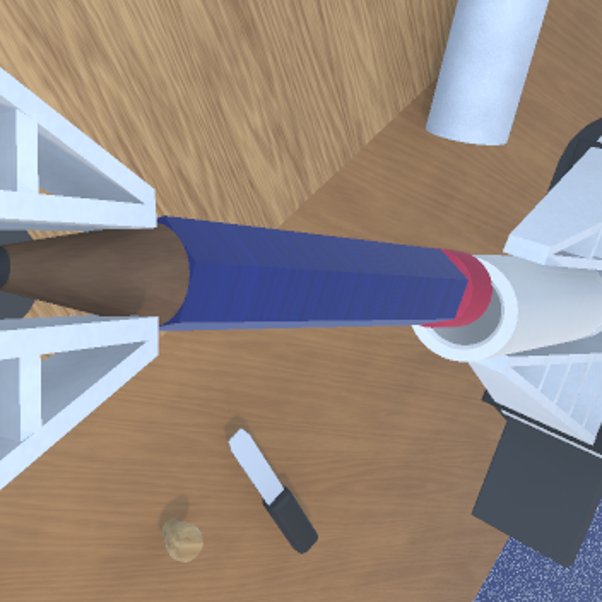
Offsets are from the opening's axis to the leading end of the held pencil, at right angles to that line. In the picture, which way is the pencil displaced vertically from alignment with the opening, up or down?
Up

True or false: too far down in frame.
False

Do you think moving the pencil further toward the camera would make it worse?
Yes

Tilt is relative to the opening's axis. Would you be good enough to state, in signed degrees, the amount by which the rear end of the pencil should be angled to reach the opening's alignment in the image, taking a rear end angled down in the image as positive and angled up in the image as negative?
+2°

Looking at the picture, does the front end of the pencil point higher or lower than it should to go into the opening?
lower

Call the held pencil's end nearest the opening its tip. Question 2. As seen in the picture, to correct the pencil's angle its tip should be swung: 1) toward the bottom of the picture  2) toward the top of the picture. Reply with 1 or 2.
2
